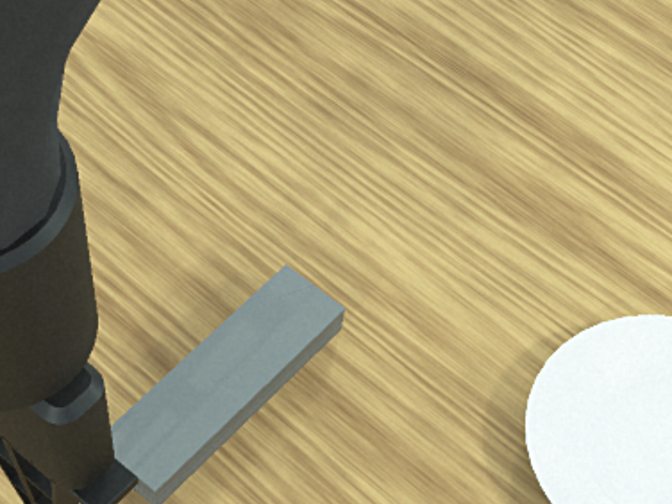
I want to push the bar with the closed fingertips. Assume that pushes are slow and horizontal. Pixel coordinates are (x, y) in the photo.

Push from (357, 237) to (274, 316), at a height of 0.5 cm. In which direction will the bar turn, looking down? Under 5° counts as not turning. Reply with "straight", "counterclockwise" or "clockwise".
straight
